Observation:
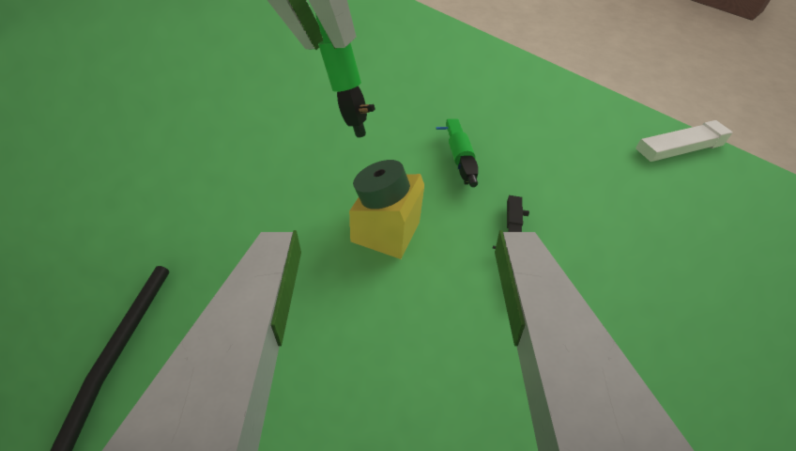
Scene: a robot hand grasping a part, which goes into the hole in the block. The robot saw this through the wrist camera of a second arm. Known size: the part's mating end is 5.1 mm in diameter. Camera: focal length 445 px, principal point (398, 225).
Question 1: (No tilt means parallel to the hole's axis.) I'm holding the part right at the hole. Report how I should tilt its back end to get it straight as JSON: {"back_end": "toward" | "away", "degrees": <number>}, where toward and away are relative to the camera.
{"back_end": "toward", "degrees": 5}
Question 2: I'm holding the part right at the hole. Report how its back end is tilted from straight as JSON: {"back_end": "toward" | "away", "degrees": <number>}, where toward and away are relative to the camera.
{"back_end": "away", "degrees": 5}
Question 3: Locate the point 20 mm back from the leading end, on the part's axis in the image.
(348, 93)
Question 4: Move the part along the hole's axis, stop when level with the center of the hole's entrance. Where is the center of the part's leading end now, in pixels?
(377, 174)
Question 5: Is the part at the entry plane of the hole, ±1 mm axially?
no
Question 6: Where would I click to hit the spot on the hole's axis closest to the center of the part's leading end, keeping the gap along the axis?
(362, 134)
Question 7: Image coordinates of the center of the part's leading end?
(361, 135)
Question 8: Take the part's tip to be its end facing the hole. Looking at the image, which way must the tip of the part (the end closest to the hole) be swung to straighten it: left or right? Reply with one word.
right
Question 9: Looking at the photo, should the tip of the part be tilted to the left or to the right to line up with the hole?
To the right.
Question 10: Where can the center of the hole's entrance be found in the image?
(379, 173)
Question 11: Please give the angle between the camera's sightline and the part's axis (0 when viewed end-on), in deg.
71
